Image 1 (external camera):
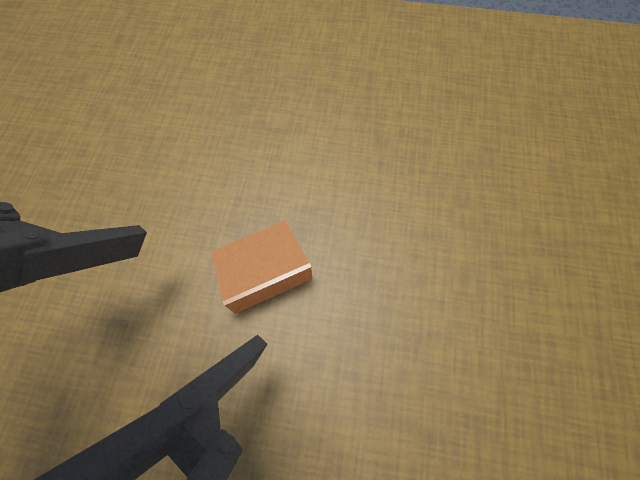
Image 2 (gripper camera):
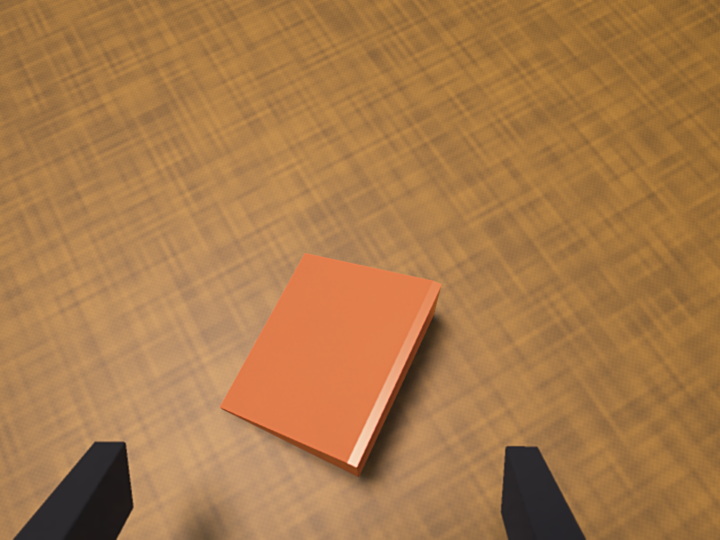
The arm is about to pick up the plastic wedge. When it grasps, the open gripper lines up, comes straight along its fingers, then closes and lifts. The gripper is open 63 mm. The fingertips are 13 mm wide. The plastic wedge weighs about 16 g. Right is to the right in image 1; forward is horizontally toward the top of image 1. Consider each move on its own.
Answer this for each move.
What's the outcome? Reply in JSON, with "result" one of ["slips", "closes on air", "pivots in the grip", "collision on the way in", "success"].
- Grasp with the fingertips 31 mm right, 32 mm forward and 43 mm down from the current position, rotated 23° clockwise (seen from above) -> {"result": "collision on the way in"}
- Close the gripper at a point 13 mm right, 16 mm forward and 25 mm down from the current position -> {"result": "slips"}
